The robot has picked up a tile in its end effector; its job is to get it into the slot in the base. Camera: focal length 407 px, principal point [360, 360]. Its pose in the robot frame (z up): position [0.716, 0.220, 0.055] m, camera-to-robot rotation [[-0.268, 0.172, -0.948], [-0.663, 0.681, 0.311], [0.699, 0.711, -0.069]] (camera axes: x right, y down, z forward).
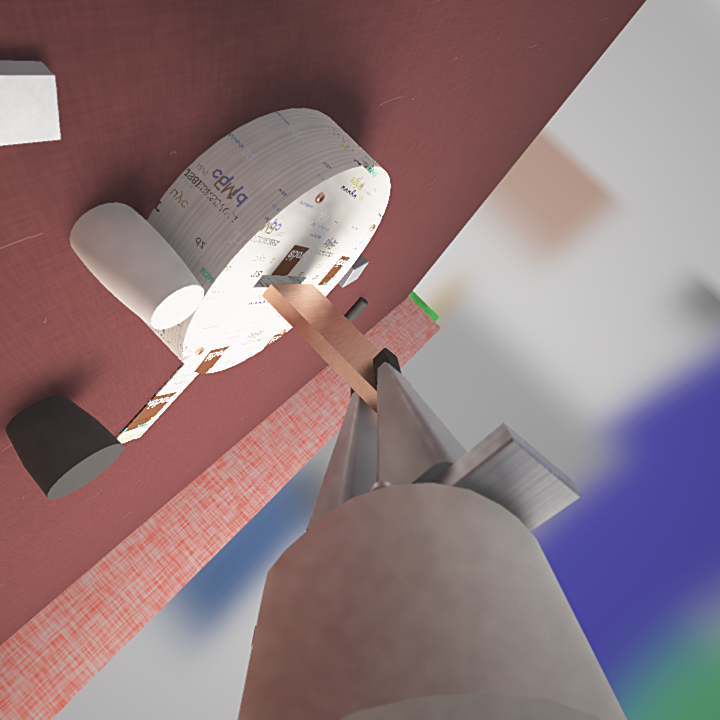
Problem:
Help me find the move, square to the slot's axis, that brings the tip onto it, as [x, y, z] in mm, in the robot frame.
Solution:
[-0.1, 0.1, 0.0]
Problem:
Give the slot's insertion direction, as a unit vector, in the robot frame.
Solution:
[0.00, 0.00, -1.00]
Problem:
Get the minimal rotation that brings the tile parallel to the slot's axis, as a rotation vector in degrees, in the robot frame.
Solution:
[0, 0, 0]
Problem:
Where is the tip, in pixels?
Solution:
[289, 289]
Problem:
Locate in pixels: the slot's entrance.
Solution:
[282, 281]
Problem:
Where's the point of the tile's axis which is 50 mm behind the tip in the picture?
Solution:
[364, 364]
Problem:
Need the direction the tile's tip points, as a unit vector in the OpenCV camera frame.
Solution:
[-0.70, -0.71, 0.06]
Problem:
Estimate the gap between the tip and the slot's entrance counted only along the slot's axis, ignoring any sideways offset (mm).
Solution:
4.8 mm
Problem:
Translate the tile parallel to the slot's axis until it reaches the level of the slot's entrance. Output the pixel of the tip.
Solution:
[282, 281]
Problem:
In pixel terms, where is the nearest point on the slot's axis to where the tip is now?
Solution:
[289, 289]
